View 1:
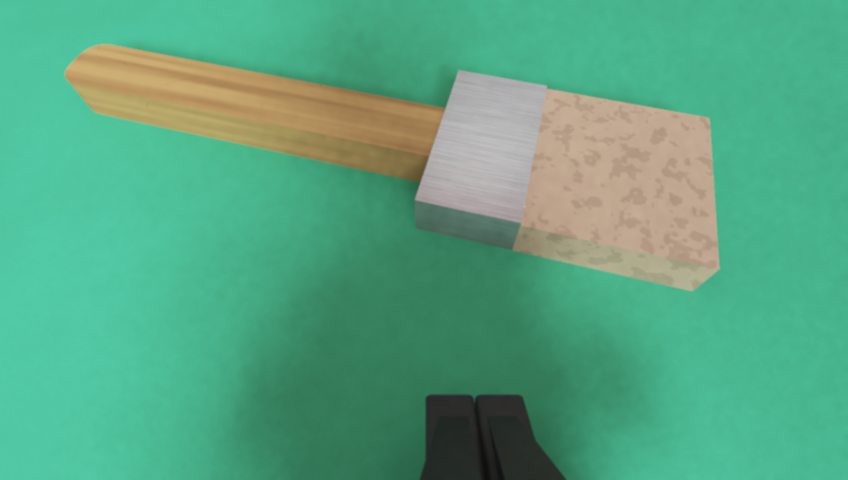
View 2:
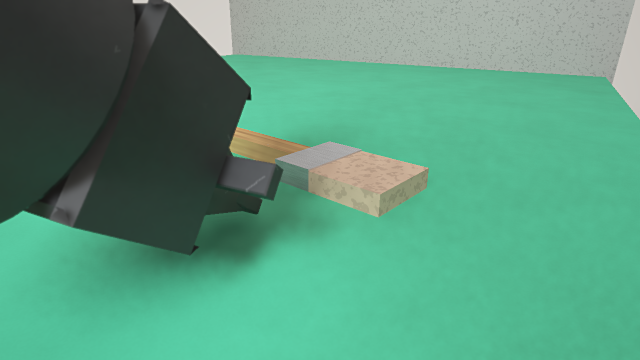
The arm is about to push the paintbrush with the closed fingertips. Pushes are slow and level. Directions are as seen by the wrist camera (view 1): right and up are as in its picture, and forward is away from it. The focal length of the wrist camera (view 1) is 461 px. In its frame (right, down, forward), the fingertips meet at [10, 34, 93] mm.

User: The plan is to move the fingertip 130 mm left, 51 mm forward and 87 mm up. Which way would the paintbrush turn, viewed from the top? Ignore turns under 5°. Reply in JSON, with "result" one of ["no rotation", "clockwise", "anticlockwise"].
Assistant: {"result": "no rotation"}
